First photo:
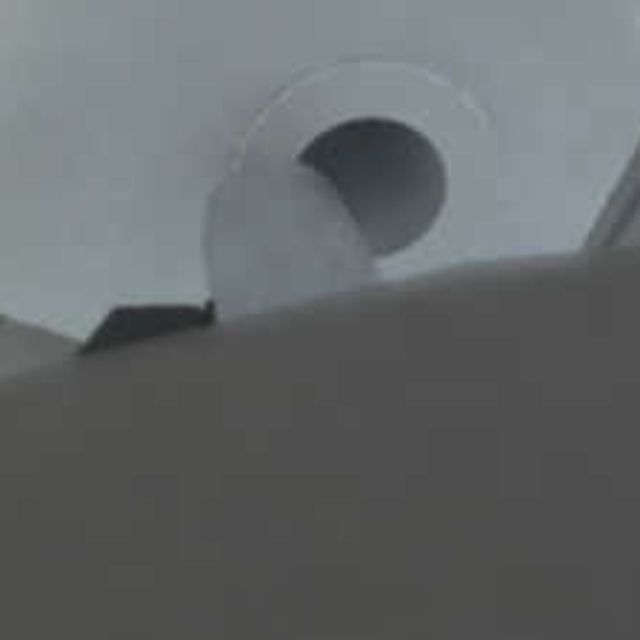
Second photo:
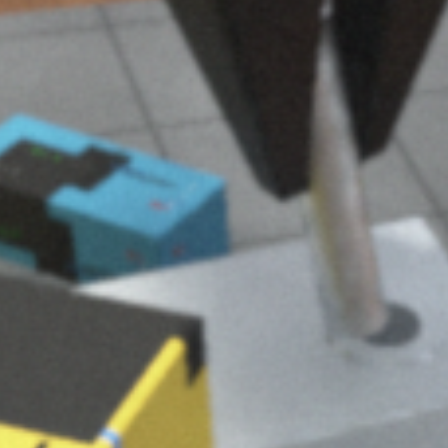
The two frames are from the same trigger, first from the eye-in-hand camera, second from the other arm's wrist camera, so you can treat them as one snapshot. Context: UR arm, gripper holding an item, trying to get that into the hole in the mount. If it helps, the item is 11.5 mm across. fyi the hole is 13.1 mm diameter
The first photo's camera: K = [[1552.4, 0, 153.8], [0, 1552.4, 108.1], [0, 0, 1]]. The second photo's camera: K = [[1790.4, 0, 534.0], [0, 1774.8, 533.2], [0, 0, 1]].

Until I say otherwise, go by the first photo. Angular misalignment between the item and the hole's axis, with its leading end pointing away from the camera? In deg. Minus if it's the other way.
+14.6
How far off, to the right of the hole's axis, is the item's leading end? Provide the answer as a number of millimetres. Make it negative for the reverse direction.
-8
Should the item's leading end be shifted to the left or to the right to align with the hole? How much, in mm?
right, 8 mm
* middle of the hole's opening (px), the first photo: (367, 190)
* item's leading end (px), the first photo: (273, 229)
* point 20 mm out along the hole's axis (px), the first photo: (411, 321)
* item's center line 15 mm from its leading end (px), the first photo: (291, 281)
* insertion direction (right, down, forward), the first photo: [-0.03, -0.41, 0.91]
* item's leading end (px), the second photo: (356, 322)
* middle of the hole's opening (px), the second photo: (386, 323)
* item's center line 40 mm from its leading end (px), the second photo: (315, 117)
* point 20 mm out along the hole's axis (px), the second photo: (390, 237)
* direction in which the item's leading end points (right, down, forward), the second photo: [0.11, 0.79, 0.61]
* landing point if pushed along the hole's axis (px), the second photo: (355, 344)
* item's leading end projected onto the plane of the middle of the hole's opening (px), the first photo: (267, 198)
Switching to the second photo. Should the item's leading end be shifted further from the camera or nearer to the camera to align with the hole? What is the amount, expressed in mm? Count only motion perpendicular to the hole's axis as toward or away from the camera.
further, 6 mm
